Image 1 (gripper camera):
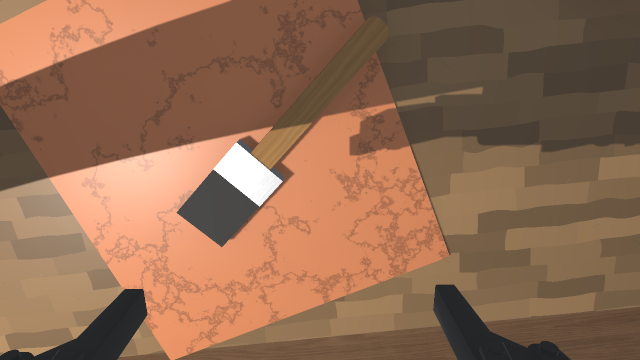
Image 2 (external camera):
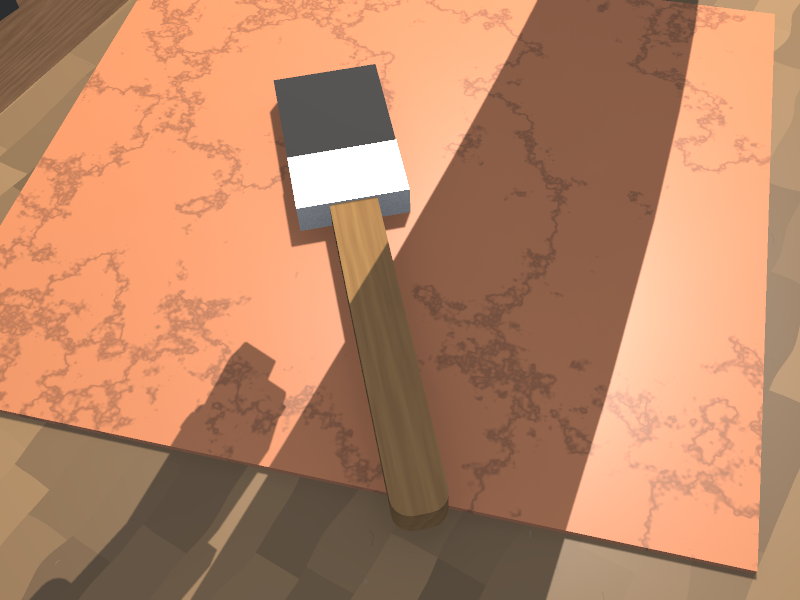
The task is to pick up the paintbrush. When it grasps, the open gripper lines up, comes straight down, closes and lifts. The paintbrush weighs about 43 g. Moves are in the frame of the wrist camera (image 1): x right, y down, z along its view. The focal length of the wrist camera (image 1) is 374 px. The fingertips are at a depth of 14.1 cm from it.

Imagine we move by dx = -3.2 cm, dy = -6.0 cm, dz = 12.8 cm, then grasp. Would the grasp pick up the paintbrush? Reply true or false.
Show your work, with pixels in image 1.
Open fingertips: (184, 160) and (336, 158)
Their height above the table: 0.7 cm
Way in: clear.
The fingers overlap it by 0.6 cm from their tips.
Width at the pads: 4.8 cm
Once gripped, the pads press on it about 20° from head-on.
Weight: about 43 g
Center of mass: (267, 152), 1.3 cm horizontally from the middle of where it's gripped
The pads can hold that.
Answer: true

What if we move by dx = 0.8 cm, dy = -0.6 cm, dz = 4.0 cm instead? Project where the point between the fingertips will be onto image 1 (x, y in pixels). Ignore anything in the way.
(313, 262)

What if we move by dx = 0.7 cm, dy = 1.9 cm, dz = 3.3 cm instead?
(311, 318)

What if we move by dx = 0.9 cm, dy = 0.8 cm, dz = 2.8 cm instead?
(316, 297)

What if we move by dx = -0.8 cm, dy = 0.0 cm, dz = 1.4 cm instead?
(273, 289)

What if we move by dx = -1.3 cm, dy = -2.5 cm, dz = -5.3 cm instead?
(217, 266)

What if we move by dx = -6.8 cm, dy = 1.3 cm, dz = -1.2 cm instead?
(90, 349)
